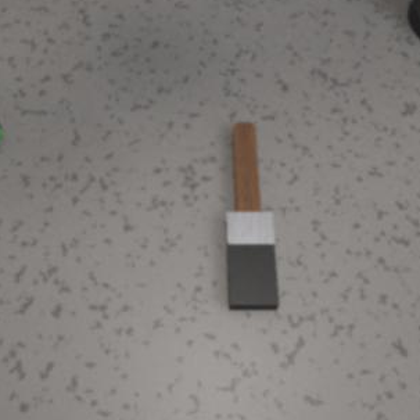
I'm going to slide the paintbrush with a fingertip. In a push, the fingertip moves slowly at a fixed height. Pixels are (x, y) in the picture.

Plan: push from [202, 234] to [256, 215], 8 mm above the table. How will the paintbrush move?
It slides along with almost no turn.
